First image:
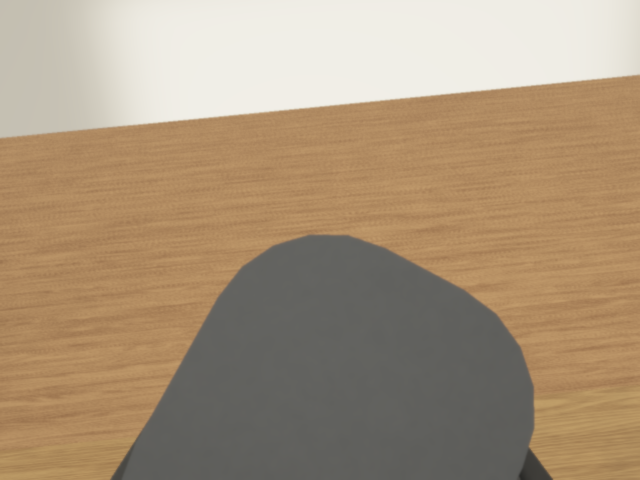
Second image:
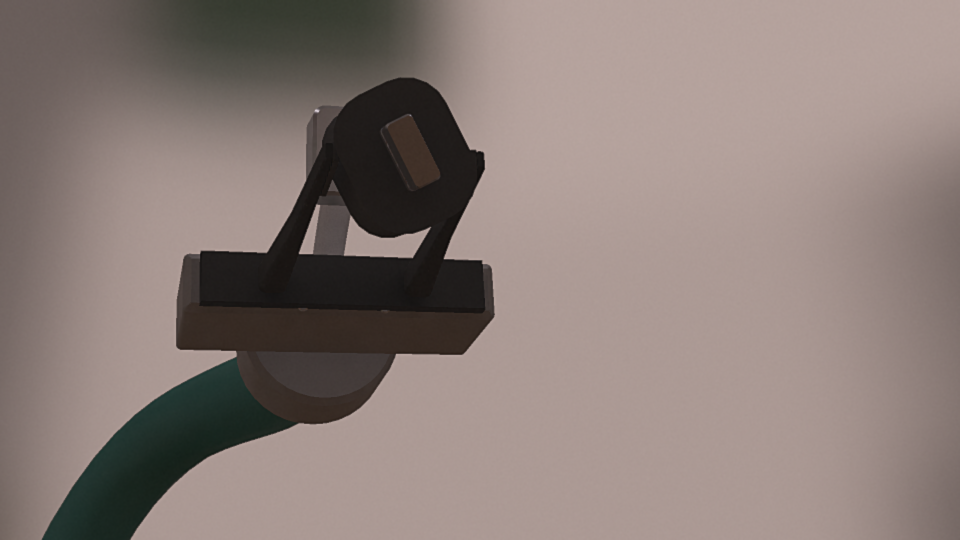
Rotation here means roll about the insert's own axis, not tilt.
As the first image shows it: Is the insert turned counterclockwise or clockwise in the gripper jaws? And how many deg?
29° clockwise
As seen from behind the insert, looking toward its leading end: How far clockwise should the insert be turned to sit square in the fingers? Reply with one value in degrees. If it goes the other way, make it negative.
-29
